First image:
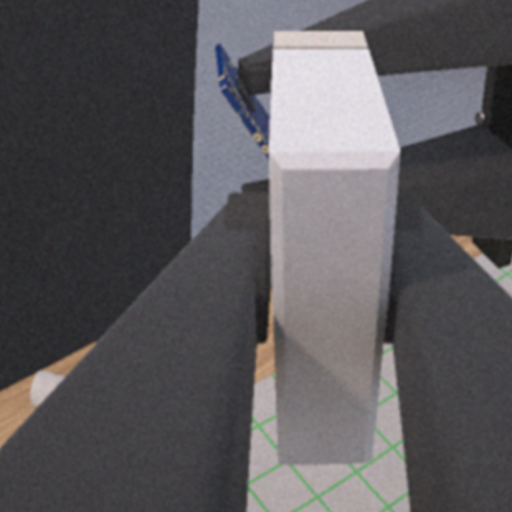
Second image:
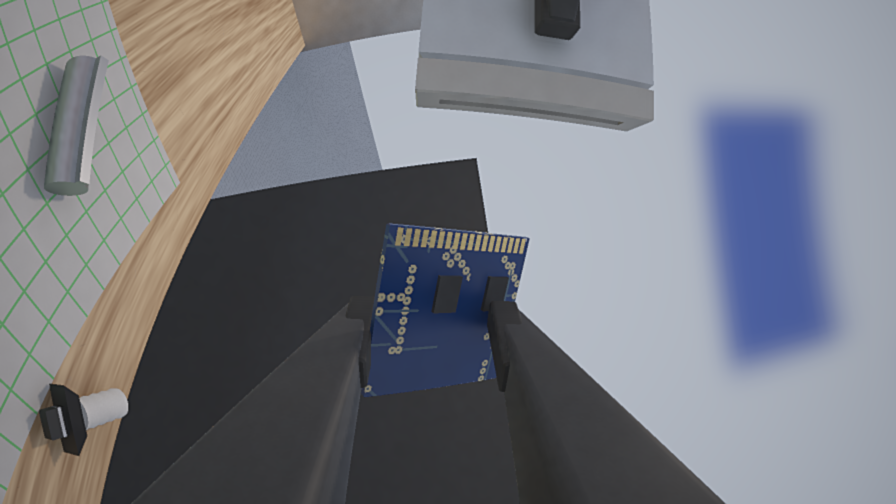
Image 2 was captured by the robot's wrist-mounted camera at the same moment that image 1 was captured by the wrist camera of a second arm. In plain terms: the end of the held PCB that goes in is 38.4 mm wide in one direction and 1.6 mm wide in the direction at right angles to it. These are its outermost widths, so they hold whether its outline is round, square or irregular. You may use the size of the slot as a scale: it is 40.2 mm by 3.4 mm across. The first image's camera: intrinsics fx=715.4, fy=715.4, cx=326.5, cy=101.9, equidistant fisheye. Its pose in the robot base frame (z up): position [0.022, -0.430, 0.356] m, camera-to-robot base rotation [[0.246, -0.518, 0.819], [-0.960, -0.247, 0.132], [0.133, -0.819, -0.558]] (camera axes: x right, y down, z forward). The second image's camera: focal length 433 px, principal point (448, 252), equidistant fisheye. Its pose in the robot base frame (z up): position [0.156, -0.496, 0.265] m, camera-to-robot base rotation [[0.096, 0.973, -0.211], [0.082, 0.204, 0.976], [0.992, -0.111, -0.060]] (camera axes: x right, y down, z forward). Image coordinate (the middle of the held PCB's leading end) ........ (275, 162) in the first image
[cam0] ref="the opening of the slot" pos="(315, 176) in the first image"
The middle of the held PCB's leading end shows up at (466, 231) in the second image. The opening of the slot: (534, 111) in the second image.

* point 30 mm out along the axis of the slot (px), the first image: (310, 101)
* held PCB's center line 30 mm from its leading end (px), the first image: (261, 116)
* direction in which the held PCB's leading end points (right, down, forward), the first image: [0.18, 0.30, -0.94]
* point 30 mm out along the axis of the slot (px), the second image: (525, 252)
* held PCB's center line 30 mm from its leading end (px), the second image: (441, 354)
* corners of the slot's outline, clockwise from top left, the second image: (439, 99), (624, 122), (617, 125), (438, 103)
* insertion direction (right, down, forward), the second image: [0.07, -0.99, -0.08]
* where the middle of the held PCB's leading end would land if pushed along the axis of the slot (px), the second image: (474, 112)
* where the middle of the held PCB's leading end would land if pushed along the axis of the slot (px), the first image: (273, 236)
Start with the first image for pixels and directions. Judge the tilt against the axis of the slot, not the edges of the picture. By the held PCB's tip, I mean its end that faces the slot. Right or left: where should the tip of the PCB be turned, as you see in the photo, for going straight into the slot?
left
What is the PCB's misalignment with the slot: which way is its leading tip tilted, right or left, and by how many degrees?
Right, 7.0 degrees
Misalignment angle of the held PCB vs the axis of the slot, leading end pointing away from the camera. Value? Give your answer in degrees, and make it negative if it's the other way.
-6.6
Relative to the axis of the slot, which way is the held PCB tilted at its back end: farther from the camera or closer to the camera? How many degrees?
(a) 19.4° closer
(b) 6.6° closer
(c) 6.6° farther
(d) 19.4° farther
c
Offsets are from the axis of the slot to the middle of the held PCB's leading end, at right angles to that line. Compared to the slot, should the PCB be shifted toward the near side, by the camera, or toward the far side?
Toward the near side, 11.9 mm.
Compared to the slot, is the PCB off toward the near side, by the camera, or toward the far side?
Toward the far side, 11.9 mm.
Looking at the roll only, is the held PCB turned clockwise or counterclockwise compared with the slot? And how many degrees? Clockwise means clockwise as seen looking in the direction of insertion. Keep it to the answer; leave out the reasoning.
clockwise, 31.4°
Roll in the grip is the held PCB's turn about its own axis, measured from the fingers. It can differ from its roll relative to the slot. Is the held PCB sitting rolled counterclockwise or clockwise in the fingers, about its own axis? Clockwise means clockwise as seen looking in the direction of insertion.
clockwise
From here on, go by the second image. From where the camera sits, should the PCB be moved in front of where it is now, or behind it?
in front
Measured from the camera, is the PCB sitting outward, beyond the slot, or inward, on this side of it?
Outward
